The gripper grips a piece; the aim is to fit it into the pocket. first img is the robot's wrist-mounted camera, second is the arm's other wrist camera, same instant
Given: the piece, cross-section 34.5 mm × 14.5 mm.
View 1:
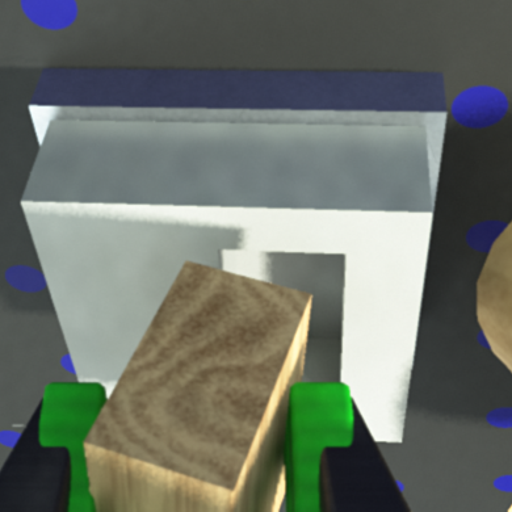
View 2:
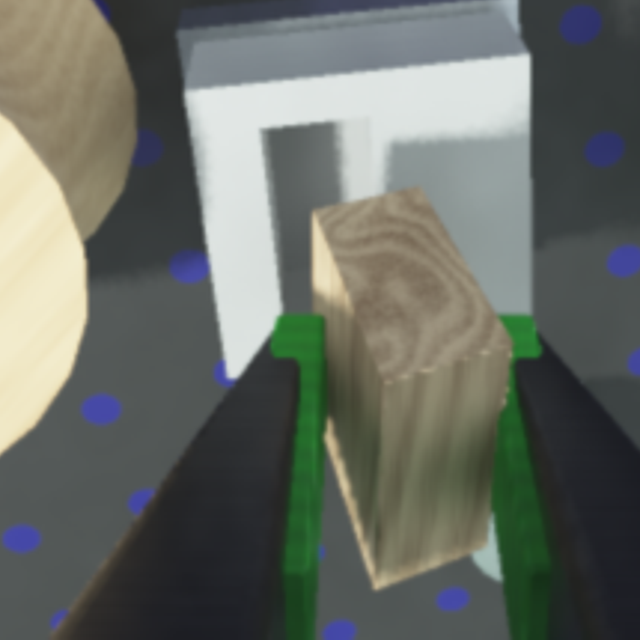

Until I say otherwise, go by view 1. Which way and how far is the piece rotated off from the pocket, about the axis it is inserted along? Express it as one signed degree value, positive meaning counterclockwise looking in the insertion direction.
-4°
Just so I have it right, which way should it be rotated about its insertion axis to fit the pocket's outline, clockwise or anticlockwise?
Anticlockwise
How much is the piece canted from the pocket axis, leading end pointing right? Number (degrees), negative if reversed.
14
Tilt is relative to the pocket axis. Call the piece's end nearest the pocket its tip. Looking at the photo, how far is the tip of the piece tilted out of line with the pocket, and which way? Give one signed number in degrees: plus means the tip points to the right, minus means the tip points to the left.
14°
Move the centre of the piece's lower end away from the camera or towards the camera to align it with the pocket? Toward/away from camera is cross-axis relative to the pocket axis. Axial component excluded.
away
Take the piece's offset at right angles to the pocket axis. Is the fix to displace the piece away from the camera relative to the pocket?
Yes
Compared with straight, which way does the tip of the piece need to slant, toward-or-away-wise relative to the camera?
Toward the camera
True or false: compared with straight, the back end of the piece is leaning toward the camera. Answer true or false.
true
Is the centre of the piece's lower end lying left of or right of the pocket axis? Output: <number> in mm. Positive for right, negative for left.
-4.8
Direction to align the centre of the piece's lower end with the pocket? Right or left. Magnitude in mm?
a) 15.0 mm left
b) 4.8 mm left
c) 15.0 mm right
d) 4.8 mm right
d
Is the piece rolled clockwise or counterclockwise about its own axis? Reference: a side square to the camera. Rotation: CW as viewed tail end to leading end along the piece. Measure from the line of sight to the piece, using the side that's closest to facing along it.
counterclockwise
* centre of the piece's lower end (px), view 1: (243, 376)
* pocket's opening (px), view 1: (284, 339)
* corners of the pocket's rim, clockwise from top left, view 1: (217, 249), (346, 253), (339, 414), (235, 408)
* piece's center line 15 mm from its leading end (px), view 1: (198, 478)
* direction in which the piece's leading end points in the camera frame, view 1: [0.33, -0.60, 0.72]
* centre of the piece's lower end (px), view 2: (364, 296)
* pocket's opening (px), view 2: (325, 228)
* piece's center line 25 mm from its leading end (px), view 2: (438, 468)
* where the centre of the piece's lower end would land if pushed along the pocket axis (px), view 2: (358, 251)
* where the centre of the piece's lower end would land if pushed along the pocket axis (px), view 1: (249, 316)
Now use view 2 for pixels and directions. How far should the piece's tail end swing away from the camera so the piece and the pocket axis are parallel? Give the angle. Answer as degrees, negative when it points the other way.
-7
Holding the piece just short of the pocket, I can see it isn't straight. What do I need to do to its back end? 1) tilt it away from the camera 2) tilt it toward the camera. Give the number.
2
